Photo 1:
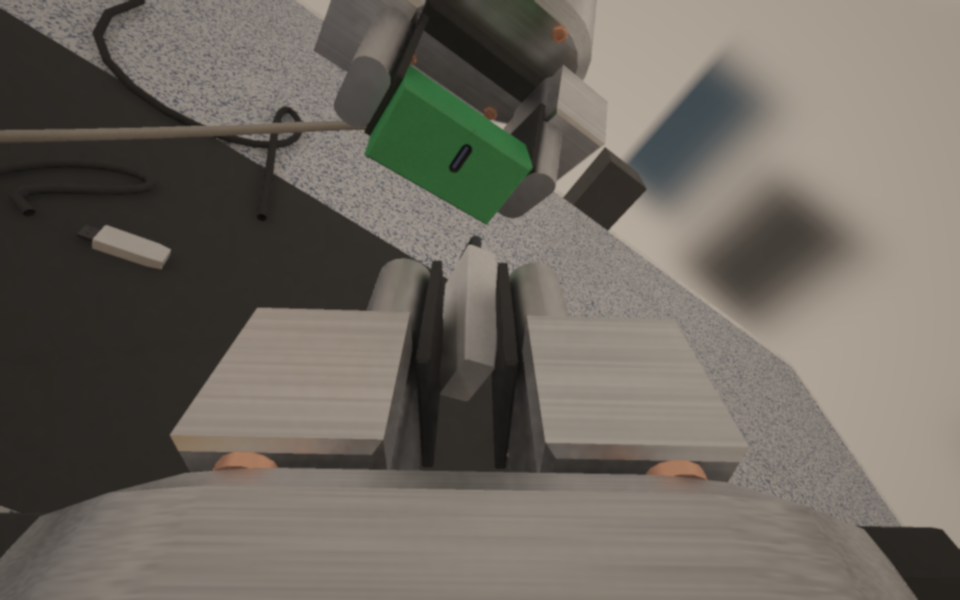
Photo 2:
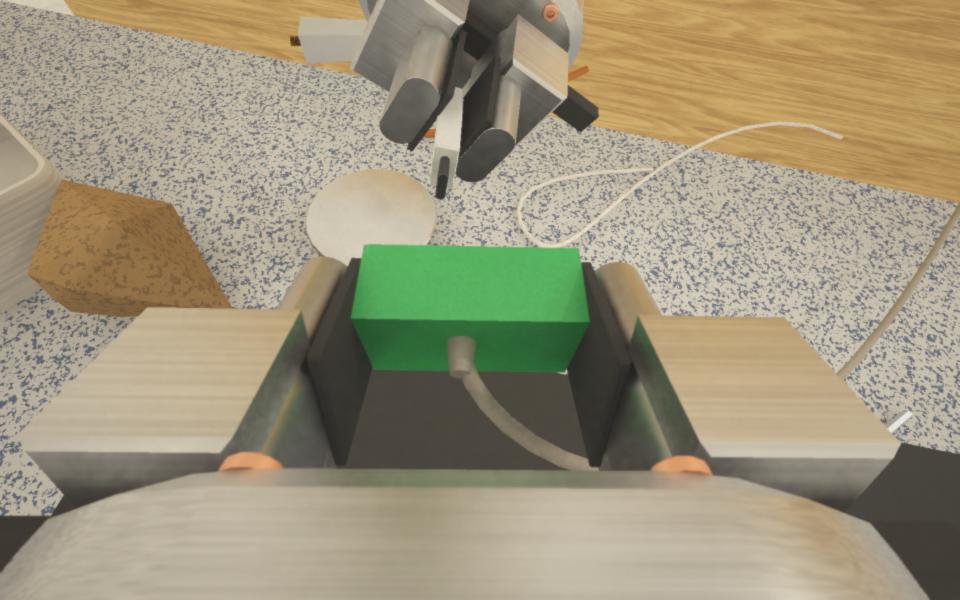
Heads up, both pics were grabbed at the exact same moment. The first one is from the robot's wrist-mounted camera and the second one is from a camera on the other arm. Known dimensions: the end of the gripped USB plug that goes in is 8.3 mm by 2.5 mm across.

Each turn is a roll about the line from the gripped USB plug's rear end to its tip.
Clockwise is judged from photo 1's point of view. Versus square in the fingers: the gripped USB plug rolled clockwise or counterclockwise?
Clockwise

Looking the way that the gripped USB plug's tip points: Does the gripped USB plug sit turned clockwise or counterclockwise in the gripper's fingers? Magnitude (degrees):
23 degrees clockwise
